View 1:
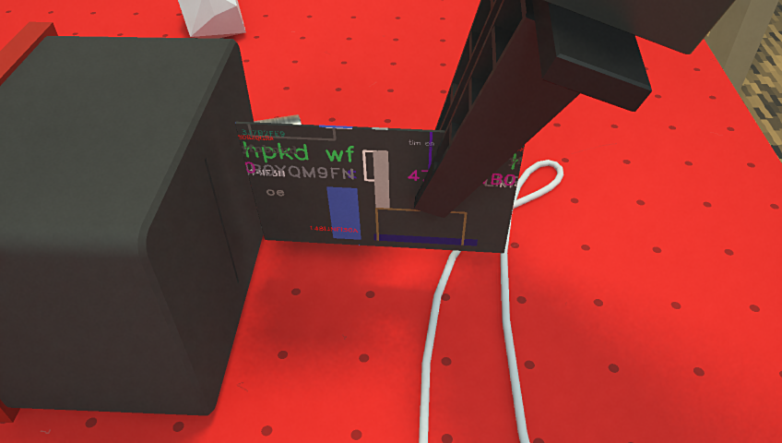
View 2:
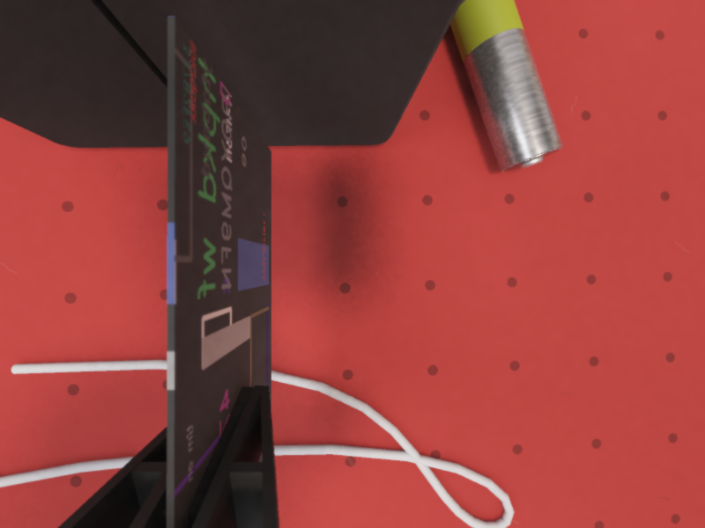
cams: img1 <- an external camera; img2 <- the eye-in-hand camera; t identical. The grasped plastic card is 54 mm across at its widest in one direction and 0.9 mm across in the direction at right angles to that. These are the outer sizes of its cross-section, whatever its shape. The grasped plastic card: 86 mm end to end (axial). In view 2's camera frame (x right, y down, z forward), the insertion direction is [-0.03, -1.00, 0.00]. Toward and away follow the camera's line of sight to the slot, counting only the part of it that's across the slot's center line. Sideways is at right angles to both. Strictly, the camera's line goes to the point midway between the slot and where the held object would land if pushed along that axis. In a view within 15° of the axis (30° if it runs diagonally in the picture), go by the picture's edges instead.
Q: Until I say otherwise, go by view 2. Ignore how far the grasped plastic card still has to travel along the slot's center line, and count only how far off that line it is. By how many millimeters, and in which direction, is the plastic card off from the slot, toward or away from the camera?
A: 8 mm toward the camera
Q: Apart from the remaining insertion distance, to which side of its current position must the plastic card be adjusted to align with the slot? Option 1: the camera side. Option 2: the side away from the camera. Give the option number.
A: 2
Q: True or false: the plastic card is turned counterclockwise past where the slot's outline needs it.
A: True
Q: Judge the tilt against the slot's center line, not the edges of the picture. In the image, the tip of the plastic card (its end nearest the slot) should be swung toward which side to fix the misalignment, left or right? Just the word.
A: left
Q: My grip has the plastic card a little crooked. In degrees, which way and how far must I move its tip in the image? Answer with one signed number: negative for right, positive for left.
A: 1.9°
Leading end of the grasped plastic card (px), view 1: [251, 186]
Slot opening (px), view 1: [223, 226]
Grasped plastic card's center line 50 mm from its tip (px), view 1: [402, 193]
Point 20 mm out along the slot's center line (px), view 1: [285, 228]
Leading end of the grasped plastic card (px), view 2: [238, 108]
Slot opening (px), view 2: [168, 85]
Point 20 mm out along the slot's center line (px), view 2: [171, 183]
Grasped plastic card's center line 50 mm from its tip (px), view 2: [238, 366]
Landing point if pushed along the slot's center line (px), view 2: [237, 74]
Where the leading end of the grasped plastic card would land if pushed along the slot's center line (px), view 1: [231, 185]
